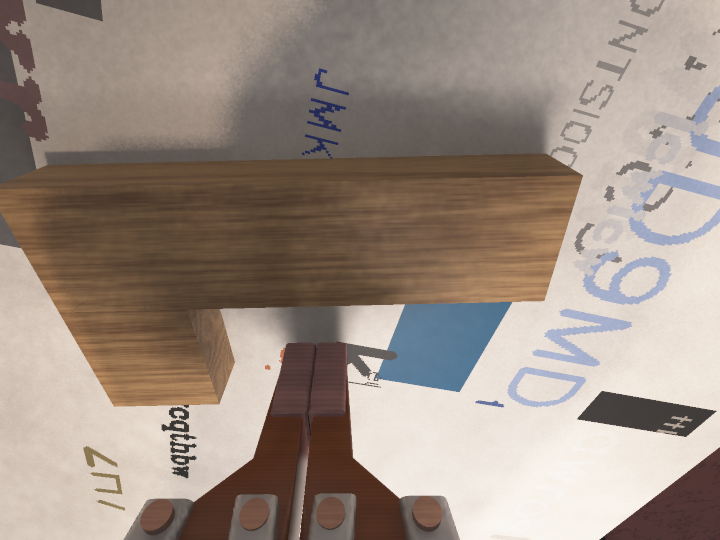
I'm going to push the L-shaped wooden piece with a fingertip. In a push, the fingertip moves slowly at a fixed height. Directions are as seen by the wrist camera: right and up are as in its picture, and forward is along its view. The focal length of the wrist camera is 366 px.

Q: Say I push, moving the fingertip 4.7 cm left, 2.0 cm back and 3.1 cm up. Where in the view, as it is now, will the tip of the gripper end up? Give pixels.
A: [83, 240]

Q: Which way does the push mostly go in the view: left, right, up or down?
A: left

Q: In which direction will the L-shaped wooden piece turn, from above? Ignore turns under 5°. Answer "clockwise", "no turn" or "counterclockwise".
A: clockwise

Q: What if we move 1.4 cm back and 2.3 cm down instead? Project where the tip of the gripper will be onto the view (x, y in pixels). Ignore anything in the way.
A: [311, 486]

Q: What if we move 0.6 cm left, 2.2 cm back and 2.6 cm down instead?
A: [274, 526]

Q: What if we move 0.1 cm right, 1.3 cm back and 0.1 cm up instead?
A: [318, 377]
